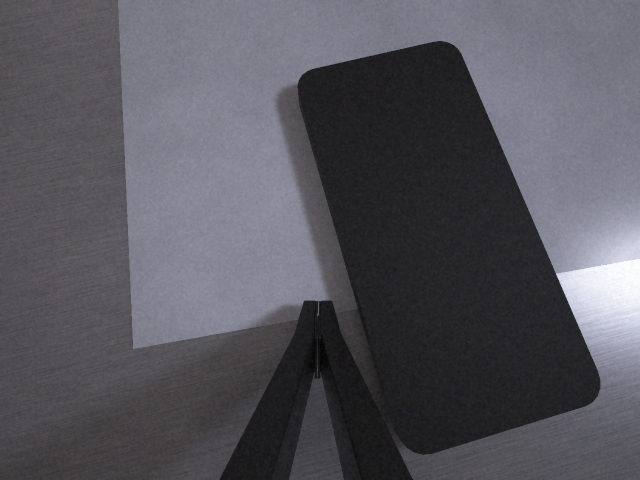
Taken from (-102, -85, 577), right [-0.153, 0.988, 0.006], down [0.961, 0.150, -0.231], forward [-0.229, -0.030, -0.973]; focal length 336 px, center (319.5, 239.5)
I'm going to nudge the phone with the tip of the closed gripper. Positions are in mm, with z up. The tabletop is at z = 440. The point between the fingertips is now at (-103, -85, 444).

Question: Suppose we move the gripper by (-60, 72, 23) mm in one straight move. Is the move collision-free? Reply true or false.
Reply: false

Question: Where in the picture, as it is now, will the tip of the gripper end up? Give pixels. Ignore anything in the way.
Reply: (543, 178)

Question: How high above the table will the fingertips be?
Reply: 27 mm

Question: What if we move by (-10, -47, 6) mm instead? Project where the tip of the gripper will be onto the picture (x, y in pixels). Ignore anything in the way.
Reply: (199, 271)
